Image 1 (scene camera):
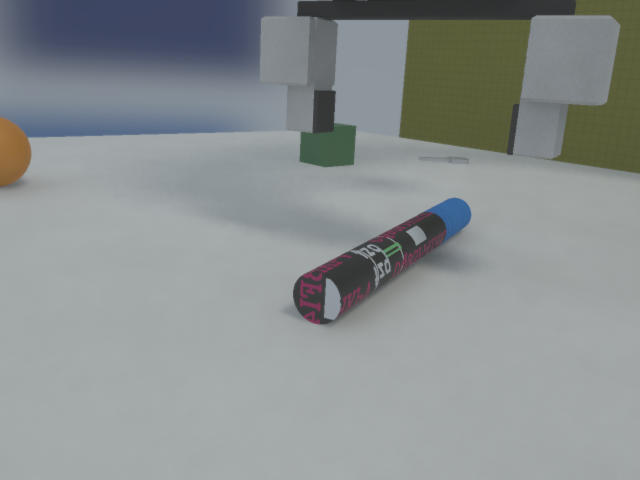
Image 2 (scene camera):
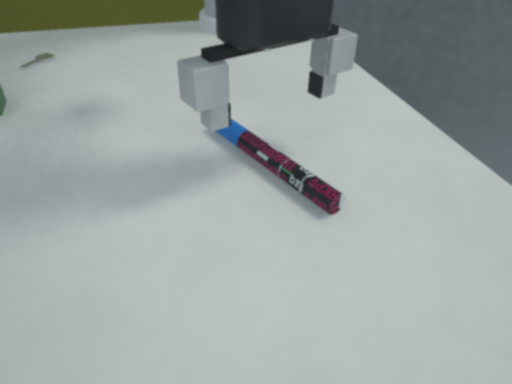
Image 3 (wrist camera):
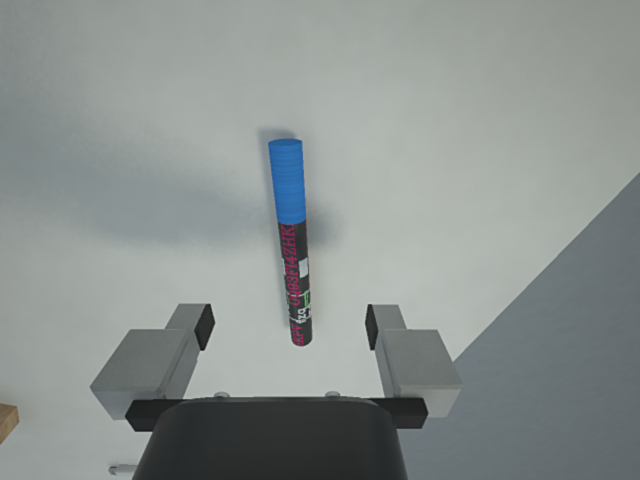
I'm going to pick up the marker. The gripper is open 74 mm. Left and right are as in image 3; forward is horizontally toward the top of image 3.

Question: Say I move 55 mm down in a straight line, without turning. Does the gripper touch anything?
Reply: Yes.
